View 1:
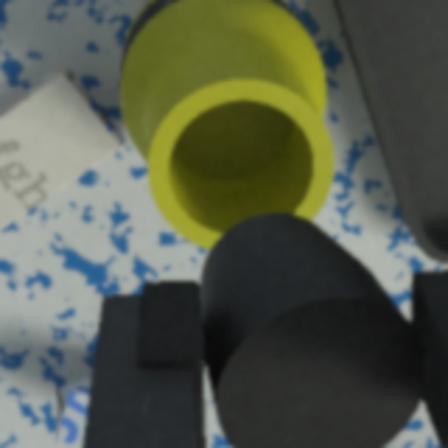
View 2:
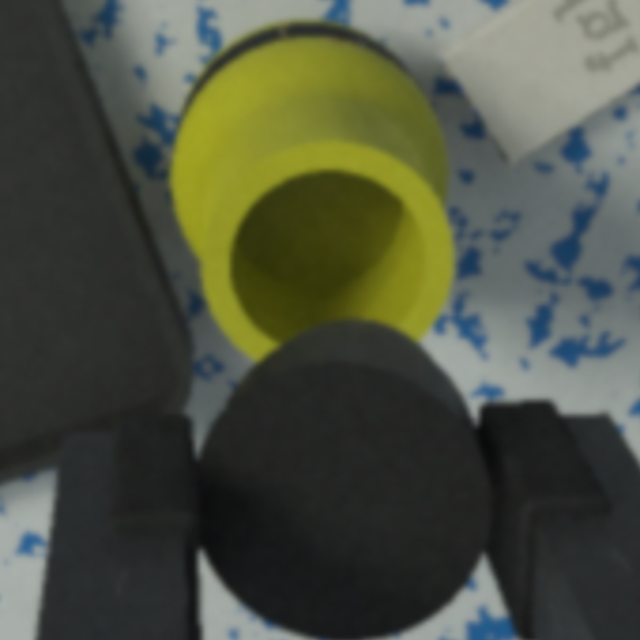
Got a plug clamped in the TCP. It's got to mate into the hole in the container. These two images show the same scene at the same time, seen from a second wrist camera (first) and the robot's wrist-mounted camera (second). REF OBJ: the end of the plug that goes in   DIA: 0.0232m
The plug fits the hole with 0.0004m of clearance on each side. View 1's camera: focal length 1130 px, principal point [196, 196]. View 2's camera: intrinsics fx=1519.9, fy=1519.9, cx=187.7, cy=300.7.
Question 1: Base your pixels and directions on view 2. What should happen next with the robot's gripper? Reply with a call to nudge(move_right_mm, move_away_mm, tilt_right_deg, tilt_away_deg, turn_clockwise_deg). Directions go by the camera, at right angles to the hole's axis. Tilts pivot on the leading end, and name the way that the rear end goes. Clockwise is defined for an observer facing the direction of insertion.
nudge(0.2, -1.2, 7, 7, 0)
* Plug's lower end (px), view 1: [268, 273]
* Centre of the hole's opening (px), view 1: [241, 169]
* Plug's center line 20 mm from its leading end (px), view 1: [311, 364]
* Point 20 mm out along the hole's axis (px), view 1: [253, 219]
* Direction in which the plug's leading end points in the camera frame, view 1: [-0.19, -0.46, 0.87]
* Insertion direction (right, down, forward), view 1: [-0.05, -0.39, 0.92]
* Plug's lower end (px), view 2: [354, 409]
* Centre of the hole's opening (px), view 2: [327, 264]
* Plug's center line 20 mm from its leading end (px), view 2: [342, 484]
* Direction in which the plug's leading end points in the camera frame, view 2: [0.16, -0.25, 0.96]
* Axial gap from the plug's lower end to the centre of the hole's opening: 0.040 m
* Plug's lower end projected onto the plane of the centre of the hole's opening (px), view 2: [327, 274]
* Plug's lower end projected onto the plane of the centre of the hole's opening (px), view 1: [241, 162]
